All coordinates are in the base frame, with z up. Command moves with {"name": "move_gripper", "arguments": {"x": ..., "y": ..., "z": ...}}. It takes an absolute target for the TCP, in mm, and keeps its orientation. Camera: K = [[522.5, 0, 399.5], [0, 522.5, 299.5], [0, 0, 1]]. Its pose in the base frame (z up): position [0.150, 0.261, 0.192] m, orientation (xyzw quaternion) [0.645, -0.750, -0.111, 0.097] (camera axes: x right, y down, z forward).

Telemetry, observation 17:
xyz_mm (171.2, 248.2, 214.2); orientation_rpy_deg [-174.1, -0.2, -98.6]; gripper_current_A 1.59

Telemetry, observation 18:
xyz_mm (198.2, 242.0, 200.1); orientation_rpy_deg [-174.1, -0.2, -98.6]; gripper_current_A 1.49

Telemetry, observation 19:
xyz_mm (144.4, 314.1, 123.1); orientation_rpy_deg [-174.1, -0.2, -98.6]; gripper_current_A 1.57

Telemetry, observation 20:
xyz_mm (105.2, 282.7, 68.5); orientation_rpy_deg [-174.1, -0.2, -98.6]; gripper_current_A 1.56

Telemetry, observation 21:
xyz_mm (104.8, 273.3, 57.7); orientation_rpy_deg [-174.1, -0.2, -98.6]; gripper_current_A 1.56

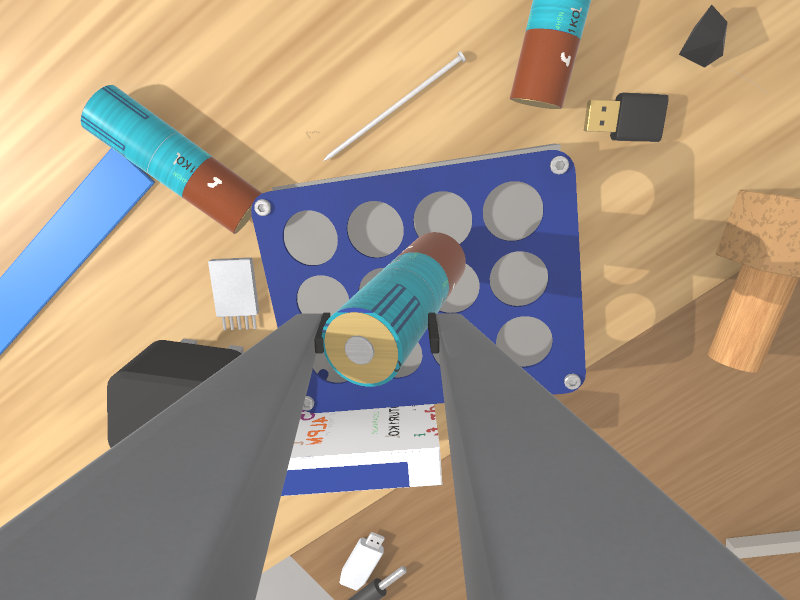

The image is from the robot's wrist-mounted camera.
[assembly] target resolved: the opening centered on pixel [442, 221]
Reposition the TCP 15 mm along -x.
{"name": "move_gripper", "arguments": {"x": 89.8, "y": 273.3, "z": 57.7}}

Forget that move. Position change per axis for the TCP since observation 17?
(-66.4, 25.1, -156.5)

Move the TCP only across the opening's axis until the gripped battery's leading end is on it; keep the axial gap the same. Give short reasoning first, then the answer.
Now at (104.8, 273.3, 57.7)
Move by (11.6, -3.0, 0.4)
x: 104.8 + 11.6 = 116.4
y: 273.3 - 3.0 = 270.3
z: 57.7 + 0.4 = 58.1
=> {"name": "move_gripper", "arguments": {"x": 116.4, "y": 270.3, "z": 58.1}}
